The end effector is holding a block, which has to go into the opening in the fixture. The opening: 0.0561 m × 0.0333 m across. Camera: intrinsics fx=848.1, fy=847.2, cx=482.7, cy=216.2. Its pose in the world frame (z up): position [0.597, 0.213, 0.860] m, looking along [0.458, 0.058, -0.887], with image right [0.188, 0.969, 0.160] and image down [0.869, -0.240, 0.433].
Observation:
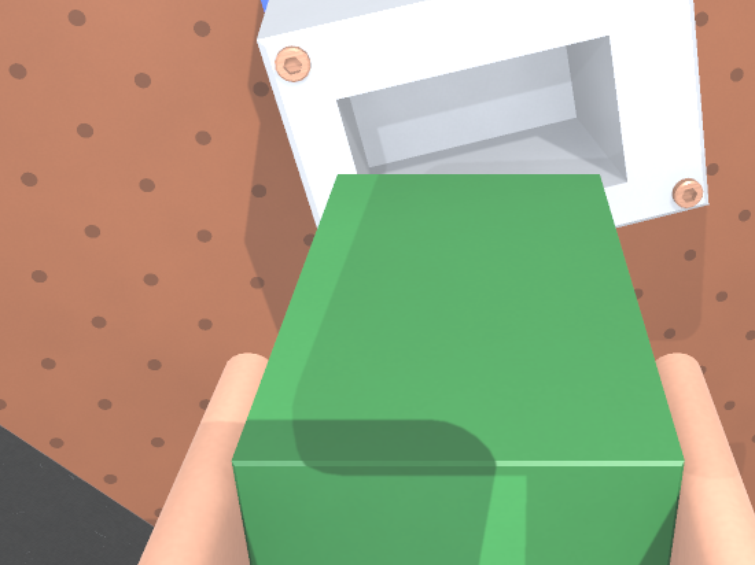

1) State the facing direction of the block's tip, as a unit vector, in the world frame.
[0.01, 0.16, -0.99]

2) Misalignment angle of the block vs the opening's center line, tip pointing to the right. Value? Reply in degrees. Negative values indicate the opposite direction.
+9

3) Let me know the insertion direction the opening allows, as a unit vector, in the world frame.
[0.00, 0.00, -1.00]

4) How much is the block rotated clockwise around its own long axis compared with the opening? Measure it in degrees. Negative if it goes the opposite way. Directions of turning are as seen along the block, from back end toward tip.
+11

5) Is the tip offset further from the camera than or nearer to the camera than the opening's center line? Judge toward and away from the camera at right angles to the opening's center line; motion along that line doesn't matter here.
further

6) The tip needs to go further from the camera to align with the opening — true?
no

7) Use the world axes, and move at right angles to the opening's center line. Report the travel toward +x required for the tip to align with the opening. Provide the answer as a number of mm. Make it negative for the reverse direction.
-9.2

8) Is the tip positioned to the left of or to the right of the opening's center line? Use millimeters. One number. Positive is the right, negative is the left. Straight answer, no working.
-10.4

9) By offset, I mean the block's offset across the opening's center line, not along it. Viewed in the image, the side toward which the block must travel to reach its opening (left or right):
Right

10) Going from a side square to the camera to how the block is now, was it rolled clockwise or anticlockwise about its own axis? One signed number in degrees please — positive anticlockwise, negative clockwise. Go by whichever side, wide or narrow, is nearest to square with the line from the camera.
+2
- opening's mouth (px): (489, 143)
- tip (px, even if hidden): (469, 233)
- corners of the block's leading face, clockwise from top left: (340, 175), (597, 175), (589, 288), (349, 288)
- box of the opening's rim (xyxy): [336, 35, 627, 244]
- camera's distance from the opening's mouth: 17.7 cm
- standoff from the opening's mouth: 19.5 mm
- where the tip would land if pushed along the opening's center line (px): (455, 192)
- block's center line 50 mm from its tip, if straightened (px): (521, 395)
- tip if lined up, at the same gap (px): (506, 180)
